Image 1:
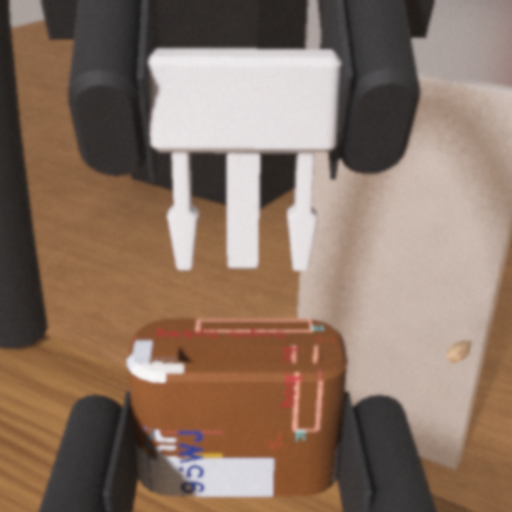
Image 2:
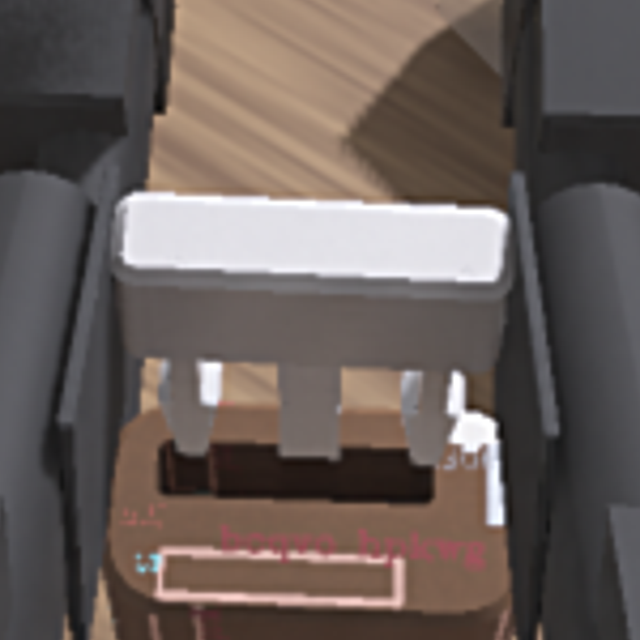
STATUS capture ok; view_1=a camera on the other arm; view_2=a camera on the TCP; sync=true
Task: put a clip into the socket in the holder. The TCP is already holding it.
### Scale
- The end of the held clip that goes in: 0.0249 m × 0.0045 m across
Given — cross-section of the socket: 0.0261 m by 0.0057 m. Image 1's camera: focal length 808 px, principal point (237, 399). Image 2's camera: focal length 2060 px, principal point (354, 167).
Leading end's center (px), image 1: (242, 263)
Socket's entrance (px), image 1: (249, 353)
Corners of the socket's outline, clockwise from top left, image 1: (178, 345), (320, 345), (322, 362), (176, 362)
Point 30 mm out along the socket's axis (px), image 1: (251, 194)
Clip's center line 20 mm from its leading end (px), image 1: (243, 148)
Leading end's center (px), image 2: (310, 434)
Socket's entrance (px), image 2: (296, 472)
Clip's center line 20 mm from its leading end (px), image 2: (311, 329)
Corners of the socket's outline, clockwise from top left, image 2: (158, 439), (436, 449), (435, 506), (153, 495)
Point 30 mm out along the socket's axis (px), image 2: (297, 322)
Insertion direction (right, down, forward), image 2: [-0.03, 0.53, 0.85]
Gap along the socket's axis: 16.2 mm
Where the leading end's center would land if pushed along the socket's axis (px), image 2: (308, 508)
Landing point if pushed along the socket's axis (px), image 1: (242, 343)

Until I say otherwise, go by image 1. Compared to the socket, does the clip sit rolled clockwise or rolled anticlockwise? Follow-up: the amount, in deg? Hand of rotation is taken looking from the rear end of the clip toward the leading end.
1 deg clockwise

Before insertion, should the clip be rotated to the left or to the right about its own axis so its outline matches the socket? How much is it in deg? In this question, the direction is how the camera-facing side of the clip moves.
1 deg right

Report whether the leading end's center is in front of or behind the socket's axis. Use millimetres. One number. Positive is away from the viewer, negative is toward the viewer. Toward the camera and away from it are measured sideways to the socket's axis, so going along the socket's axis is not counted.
3.5

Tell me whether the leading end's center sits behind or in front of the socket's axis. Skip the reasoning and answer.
Behind

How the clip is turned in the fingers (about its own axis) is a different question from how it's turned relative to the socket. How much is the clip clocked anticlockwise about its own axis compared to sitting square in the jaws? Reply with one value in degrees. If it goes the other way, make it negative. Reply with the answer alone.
-2
